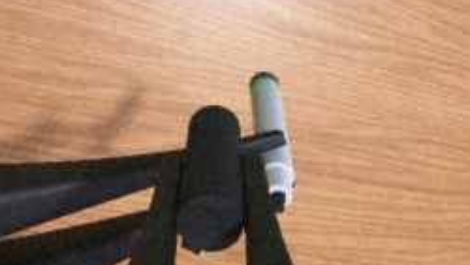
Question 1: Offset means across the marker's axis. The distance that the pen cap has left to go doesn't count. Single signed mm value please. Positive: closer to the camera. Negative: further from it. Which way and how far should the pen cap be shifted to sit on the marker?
-30.2

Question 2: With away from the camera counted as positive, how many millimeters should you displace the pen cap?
30.2 mm

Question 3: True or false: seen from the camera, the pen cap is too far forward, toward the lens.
True

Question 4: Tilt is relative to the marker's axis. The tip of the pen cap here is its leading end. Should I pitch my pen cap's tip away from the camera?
No.

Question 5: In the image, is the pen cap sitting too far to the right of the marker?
No

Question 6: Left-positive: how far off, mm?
17.7 mm
